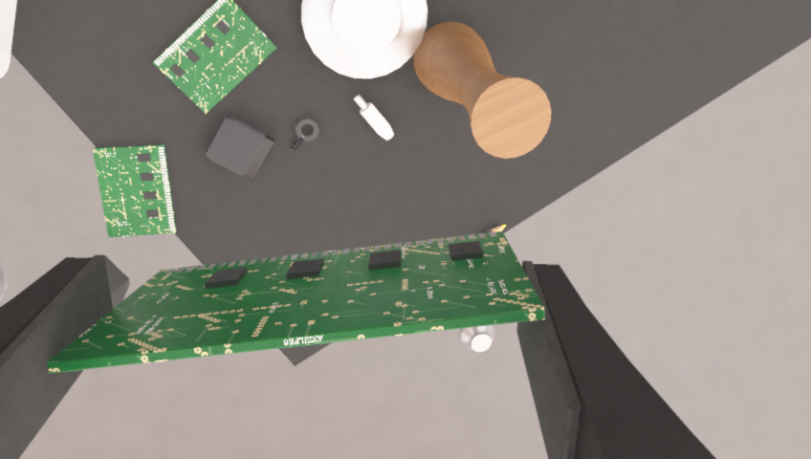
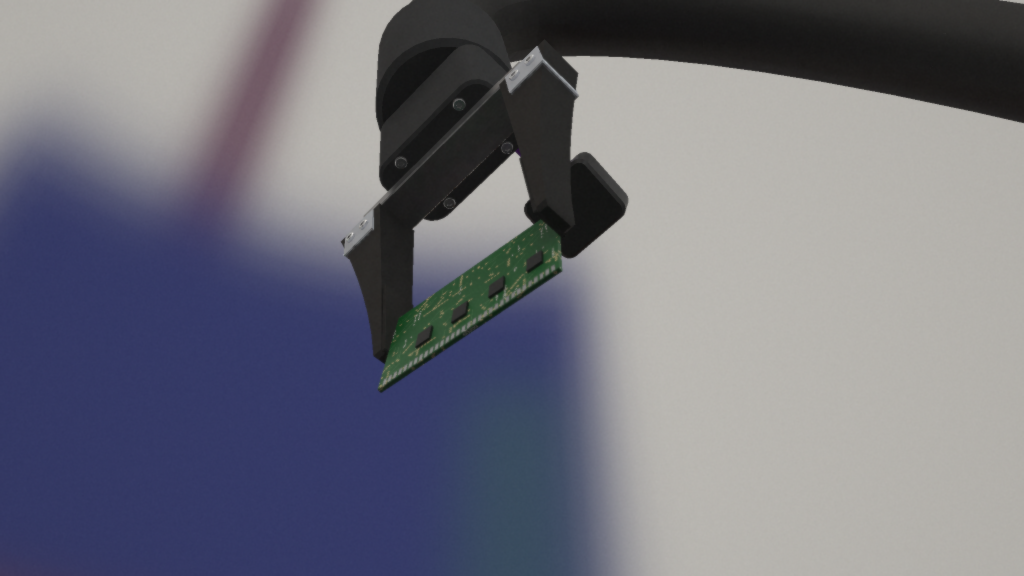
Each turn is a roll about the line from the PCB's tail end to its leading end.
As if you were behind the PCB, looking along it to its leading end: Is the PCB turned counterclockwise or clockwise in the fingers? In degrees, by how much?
Counterclockwise, 7 deg
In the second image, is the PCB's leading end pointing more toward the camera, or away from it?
Toward
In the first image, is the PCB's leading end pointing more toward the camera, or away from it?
Away
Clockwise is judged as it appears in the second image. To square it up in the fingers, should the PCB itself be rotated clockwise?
No
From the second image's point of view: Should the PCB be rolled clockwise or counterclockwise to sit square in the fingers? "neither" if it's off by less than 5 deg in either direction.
Counterclockwise
